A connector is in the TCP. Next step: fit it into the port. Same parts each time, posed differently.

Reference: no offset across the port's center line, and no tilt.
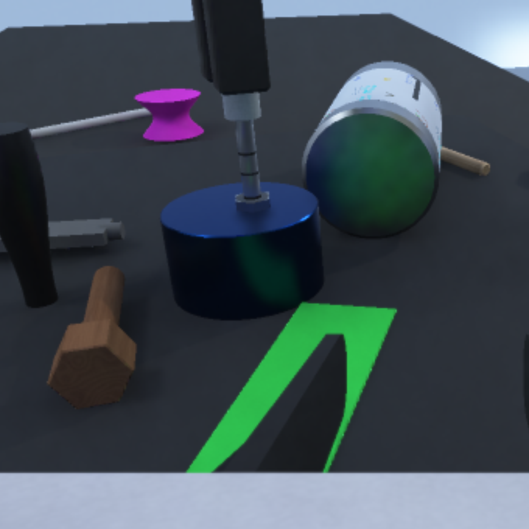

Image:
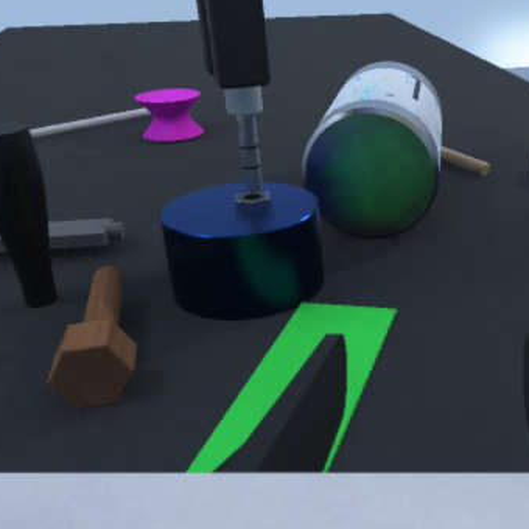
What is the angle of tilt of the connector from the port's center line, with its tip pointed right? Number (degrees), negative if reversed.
0
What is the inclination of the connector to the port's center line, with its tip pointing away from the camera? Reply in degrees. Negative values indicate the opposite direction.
0
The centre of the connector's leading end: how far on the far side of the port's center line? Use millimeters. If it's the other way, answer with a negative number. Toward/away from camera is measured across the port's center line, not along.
3.6
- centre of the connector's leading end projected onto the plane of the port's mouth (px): [254, 193]
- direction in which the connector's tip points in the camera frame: [0.00, 0.91, 0.42]
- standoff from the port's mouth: 1.4 mm

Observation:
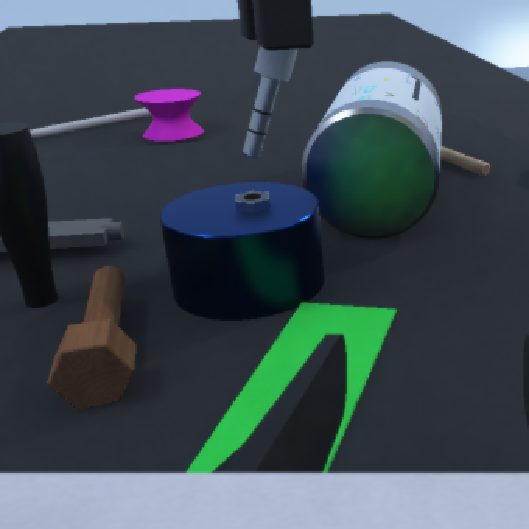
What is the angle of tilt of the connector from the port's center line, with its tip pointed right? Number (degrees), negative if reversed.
-20
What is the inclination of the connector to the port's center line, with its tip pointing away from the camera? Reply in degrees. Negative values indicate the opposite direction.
-2
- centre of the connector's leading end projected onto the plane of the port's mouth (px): [255, 196]
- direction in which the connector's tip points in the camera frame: [-0.32, 0.90, 0.28]
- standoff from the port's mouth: 15.6 mm

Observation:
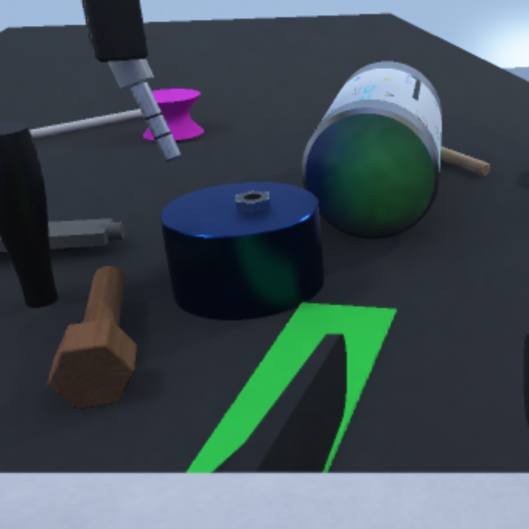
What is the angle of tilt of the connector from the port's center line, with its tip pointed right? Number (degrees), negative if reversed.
17
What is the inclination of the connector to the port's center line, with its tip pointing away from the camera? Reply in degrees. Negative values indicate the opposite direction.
-15
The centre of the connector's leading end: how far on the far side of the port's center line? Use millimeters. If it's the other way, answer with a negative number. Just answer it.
18.5
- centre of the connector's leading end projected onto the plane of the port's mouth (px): [178, 188]
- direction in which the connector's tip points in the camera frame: [0.35, 0.90, 0.26]
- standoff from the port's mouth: 11.4 mm

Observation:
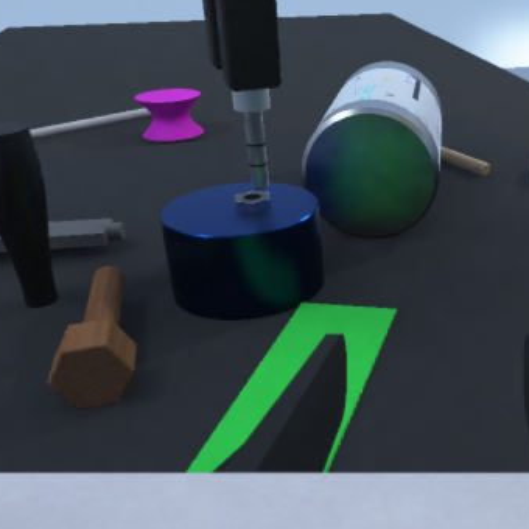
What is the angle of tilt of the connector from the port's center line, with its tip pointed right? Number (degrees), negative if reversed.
0
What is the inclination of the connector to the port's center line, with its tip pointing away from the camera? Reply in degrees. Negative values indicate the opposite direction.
3
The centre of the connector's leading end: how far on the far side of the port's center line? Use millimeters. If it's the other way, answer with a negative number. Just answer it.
-1.7
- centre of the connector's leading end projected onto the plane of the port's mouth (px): [261, 197]
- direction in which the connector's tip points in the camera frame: [-0.02, 0.89, 0.46]
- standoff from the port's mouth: 3.9 mm

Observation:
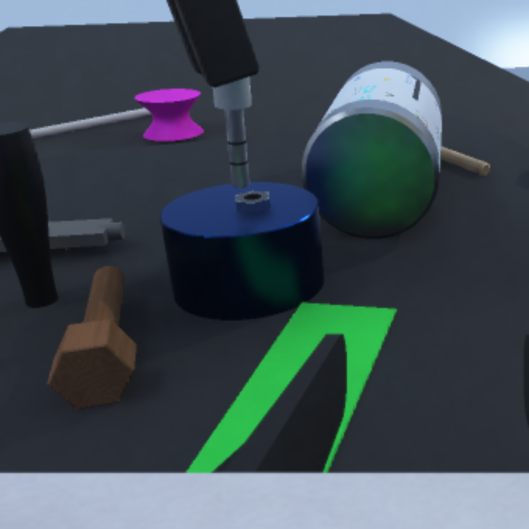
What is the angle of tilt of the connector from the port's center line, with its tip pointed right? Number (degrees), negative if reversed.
-1
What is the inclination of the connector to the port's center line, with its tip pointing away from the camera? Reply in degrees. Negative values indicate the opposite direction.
2
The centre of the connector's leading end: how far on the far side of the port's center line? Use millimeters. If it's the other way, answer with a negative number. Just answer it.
-1.9
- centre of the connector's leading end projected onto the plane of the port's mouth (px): [242, 199]
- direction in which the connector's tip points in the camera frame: [-0.03, 0.90, 0.44]
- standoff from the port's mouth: 5.2 mm

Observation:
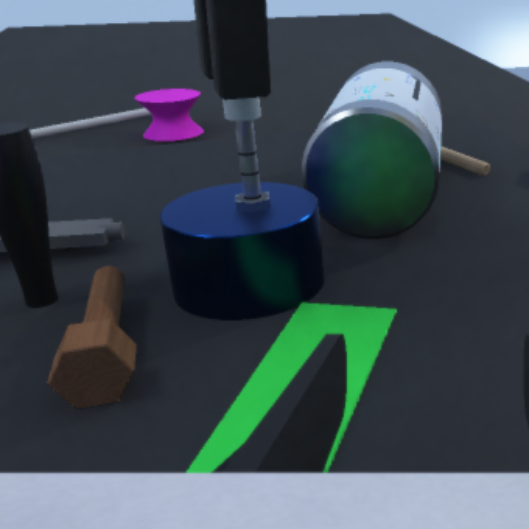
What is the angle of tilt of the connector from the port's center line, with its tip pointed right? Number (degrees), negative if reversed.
0
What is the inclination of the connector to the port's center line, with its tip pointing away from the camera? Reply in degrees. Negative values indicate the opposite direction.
0
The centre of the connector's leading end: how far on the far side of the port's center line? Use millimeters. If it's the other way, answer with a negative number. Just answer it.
0.0
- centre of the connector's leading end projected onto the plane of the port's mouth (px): [252, 197]
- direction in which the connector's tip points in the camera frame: [0.00, 0.91, 0.42]
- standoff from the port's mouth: 0.2 mm

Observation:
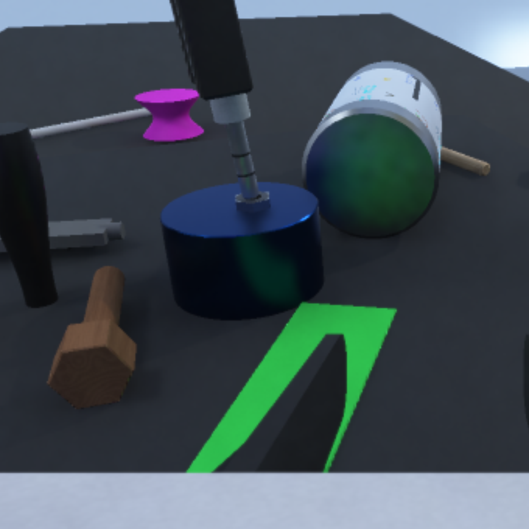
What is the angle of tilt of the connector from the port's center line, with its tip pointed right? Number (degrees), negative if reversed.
6
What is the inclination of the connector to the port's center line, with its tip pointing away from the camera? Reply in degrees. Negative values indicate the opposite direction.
1
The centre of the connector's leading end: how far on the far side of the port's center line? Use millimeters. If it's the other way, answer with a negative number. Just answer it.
-2.4
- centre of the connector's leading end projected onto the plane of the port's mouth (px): [251, 199]
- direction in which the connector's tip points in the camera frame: [0.09, 0.88, 0.46]
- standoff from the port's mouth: 0.8 mm
